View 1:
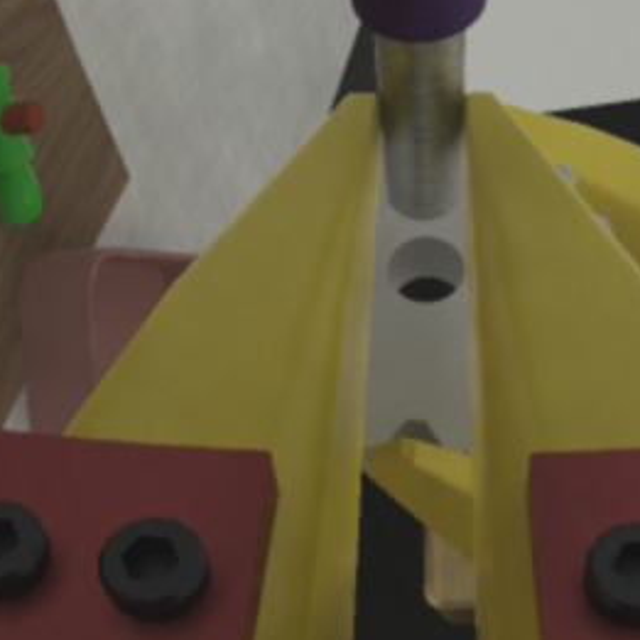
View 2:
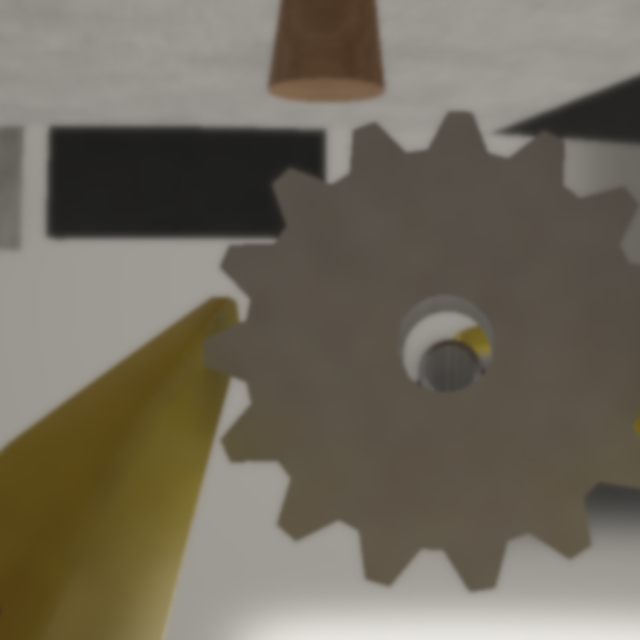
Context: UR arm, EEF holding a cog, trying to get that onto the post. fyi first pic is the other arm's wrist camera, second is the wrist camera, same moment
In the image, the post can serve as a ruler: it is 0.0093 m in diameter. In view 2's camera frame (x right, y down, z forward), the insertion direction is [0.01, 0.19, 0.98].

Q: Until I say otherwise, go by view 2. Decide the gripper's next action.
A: It's lined up and straight, so guide it straight on.
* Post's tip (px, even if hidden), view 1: (424, 194)
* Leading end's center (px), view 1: (426, 269)
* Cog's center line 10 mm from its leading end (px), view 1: (427, 303)
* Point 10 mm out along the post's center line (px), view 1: (425, 237)
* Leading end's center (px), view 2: (447, 355)
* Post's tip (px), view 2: (449, 370)
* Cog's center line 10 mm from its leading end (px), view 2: (445, 344)
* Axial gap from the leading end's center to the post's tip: 18.1 mm
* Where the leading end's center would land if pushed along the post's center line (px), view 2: (449, 369)
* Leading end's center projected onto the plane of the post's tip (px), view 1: (424, 194)
